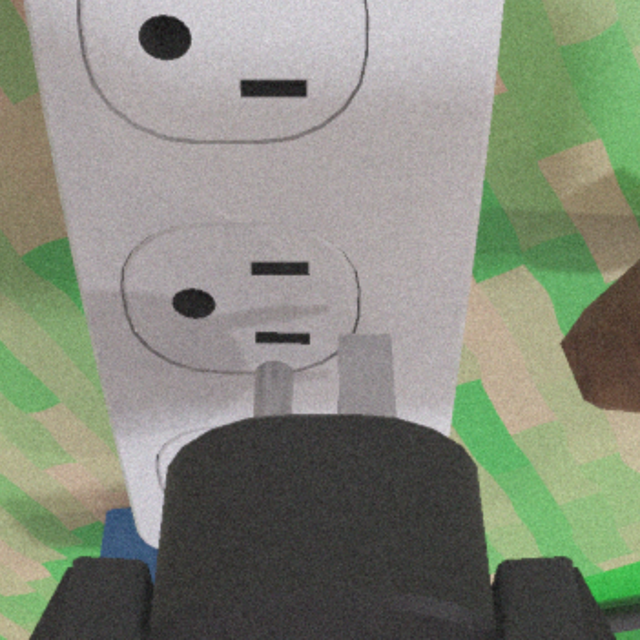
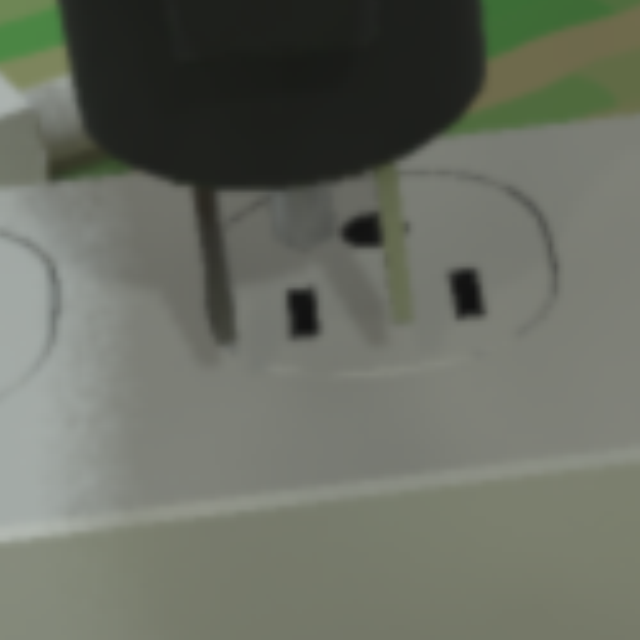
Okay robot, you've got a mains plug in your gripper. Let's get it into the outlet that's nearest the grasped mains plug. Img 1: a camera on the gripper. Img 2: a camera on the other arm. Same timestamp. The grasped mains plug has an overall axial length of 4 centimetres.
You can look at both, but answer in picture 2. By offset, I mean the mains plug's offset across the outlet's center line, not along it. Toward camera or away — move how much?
10.2 mm away from the camera.

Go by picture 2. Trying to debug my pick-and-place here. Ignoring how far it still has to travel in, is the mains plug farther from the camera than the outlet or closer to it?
Closer

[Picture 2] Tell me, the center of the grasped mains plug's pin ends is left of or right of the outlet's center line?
left

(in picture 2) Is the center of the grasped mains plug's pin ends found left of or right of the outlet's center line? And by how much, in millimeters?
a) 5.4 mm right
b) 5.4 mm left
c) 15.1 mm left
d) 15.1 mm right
b

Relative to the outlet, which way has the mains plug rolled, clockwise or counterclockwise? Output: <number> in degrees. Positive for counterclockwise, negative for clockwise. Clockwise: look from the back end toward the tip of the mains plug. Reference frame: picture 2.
0
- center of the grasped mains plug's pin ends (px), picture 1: (321, 370)
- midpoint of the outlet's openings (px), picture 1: (240, 304)
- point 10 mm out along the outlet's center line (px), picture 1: (235, 364)
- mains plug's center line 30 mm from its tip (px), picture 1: (322, 582)
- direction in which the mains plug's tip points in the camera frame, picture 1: [0.00, -0.59, 0.81]
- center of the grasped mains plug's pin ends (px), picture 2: (309, 277)
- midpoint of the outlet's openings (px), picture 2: (379, 268)
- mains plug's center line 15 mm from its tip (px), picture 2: (285, 96)
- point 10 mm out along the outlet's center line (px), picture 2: (367, 156)
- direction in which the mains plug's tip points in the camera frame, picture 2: [0.06, 0.81, 0.58]
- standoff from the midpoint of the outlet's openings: 6.1 mm
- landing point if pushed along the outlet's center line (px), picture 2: (318, 346)
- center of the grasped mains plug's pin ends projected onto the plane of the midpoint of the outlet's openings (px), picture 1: (321, 333)

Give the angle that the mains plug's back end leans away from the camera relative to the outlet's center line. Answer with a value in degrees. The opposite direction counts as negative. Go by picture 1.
0
